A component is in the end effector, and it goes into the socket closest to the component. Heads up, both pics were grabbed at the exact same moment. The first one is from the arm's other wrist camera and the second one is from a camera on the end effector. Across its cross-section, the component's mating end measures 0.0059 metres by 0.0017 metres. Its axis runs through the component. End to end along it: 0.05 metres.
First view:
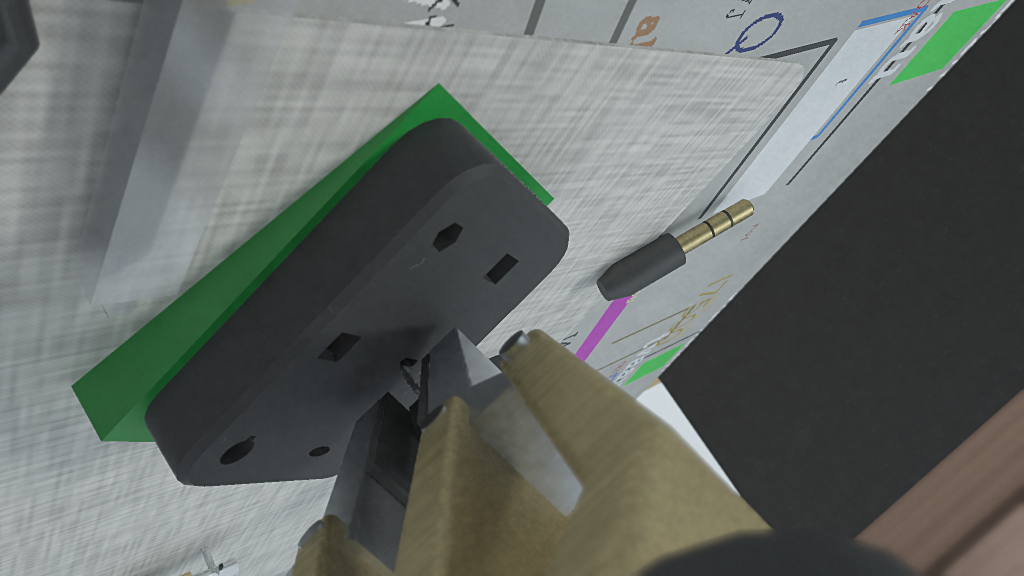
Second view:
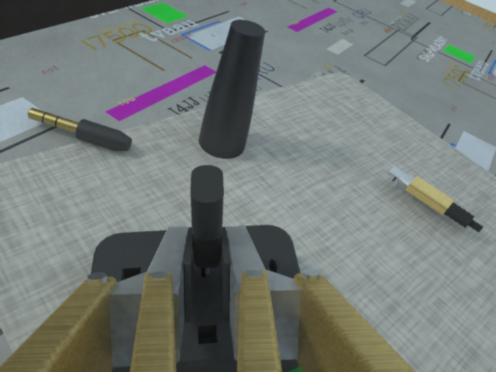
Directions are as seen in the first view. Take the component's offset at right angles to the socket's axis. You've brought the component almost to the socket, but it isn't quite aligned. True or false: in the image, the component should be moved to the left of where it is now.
False
